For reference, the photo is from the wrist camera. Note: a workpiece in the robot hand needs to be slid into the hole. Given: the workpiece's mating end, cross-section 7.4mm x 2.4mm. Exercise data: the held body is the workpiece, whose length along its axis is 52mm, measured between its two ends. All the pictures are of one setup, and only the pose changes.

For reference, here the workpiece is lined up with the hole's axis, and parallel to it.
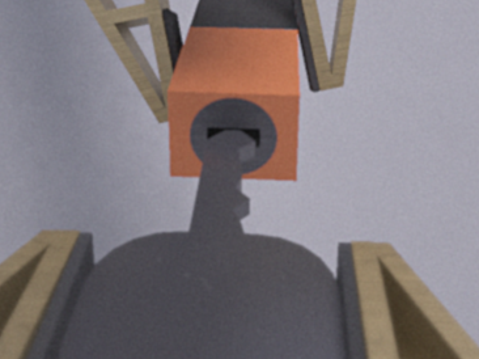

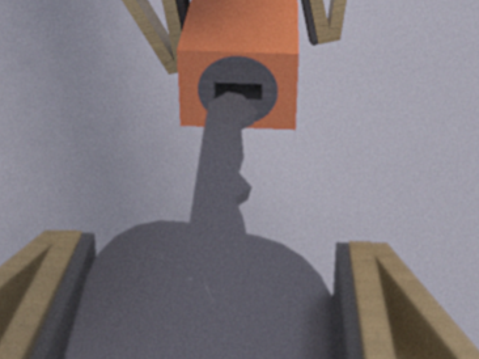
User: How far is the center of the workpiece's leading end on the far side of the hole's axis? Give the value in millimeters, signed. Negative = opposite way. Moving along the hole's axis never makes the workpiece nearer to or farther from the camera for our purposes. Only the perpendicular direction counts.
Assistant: -6

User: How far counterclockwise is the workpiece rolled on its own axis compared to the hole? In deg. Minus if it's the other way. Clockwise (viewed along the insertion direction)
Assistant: -13

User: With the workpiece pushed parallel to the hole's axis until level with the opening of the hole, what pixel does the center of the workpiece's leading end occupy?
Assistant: [238, 60]

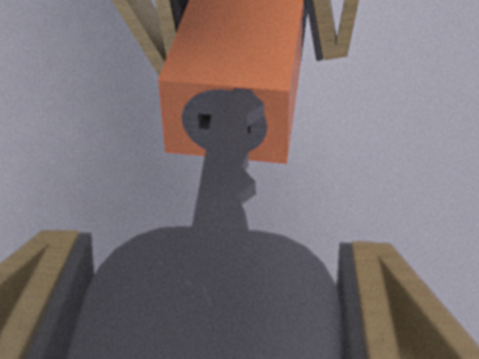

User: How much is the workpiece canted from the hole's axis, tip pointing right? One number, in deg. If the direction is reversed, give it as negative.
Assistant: -4

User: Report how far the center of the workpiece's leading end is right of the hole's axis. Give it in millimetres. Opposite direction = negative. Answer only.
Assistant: 2

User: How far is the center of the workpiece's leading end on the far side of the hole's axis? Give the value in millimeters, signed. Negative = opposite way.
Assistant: -7

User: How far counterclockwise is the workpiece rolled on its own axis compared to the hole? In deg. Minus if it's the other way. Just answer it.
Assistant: 0

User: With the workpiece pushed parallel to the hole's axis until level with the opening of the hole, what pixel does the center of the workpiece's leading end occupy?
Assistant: [243, 89]

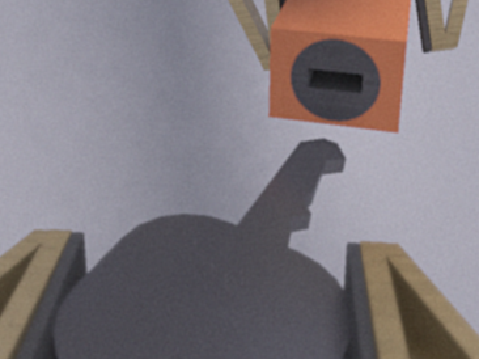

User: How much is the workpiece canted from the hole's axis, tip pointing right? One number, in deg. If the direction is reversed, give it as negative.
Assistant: 11

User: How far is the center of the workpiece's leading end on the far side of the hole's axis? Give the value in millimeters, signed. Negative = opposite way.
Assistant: 9

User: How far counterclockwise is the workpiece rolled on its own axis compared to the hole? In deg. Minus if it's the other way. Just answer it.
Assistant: -8

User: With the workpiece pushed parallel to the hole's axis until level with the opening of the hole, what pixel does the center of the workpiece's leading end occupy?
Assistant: [331, 137]

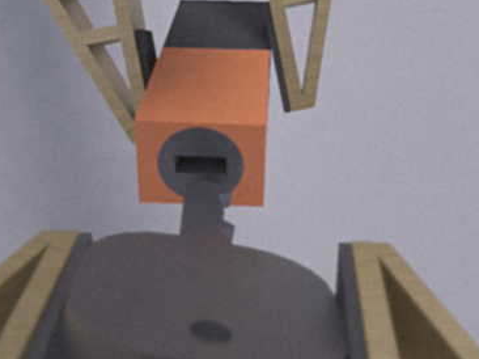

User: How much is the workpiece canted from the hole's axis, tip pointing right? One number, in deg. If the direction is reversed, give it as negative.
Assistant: -2

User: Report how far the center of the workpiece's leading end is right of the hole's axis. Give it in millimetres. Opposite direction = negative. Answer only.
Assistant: 2

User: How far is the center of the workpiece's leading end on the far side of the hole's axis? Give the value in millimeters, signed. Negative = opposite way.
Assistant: 4

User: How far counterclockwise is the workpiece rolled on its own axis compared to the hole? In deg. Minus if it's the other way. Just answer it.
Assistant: -11

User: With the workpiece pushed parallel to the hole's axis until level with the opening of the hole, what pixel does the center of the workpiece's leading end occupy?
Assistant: [209, 186]
